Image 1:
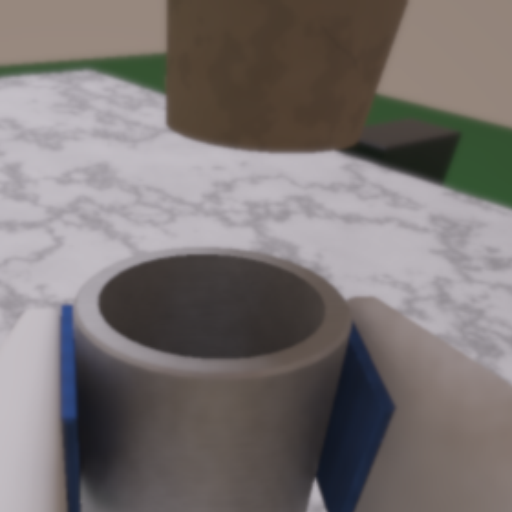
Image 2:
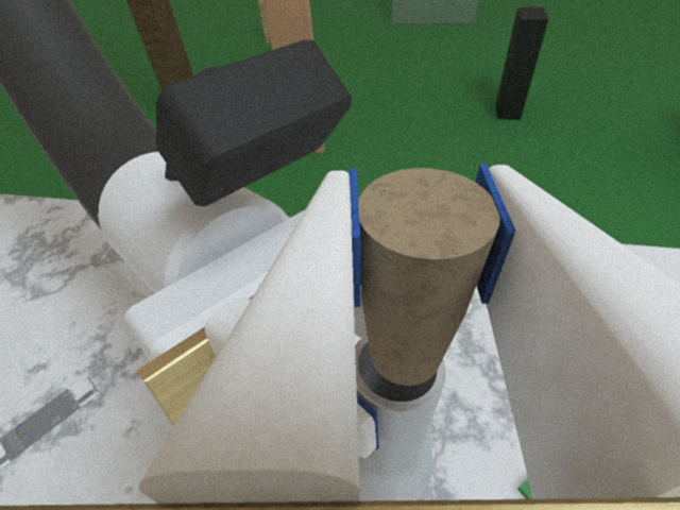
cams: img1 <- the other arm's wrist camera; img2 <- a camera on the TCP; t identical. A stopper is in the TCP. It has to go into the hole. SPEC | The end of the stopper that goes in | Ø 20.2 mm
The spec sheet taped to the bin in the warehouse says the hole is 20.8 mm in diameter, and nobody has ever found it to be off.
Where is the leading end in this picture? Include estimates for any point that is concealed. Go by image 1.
[260, 127]
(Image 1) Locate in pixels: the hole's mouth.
[208, 300]
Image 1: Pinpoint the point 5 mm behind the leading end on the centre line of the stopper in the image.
[272, 61]
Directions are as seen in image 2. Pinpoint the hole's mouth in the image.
[397, 364]
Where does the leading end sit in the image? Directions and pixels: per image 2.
[405, 352]
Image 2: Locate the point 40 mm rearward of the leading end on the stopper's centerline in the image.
[424, 223]
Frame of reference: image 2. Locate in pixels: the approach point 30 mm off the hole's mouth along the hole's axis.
[409, 288]
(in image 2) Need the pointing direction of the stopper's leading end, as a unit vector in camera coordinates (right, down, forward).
[0.04, 0.69, 0.72]
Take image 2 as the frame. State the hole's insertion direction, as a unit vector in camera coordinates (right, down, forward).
[0.01, 0.73, 0.68]
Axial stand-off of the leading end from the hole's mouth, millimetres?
14.1 mm
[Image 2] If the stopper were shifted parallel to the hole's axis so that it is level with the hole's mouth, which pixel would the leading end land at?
[399, 383]
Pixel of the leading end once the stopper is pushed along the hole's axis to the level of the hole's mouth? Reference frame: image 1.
[241, 280]
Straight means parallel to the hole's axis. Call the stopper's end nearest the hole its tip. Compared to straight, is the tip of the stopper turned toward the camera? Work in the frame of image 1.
Yes
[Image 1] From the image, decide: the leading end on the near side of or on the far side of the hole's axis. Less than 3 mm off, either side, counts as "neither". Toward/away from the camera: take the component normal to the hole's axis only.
Far side
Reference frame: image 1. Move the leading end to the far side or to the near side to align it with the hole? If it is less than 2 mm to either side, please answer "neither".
Near side
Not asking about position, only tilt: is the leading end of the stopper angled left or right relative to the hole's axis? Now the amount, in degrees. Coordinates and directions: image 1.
Left, 3°
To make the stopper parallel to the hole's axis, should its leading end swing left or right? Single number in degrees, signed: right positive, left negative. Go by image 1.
3
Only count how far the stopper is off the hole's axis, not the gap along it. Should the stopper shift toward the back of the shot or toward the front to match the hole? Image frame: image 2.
Toward the back
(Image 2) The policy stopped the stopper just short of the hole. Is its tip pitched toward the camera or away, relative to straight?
Its tip is pitched away from the camera.
